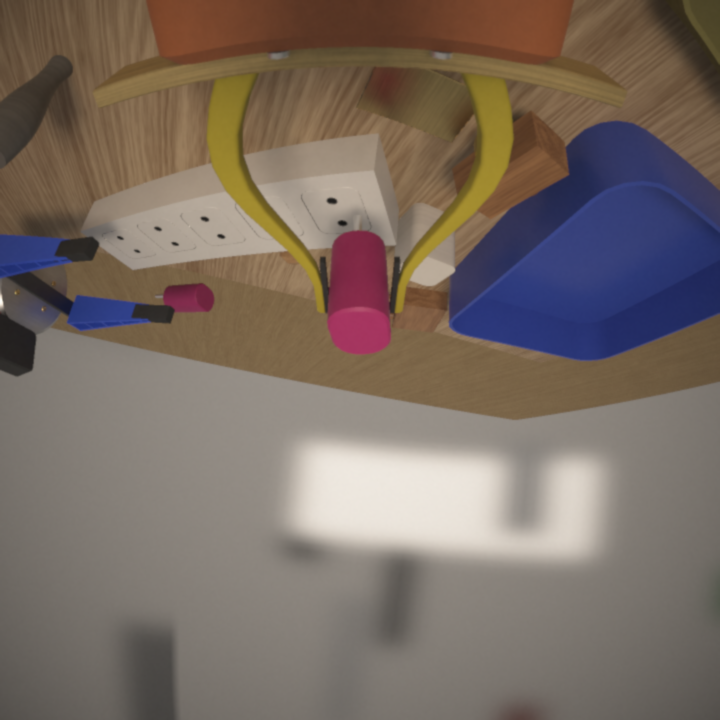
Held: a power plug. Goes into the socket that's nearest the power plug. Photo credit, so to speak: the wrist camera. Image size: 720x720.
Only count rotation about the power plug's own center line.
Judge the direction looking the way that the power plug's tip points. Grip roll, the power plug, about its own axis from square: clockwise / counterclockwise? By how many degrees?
7° counterclockwise
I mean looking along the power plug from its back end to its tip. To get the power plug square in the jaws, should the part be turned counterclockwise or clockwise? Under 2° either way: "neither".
Clockwise
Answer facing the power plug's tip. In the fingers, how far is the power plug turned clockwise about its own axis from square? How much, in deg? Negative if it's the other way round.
7
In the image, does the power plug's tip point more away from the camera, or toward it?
Away
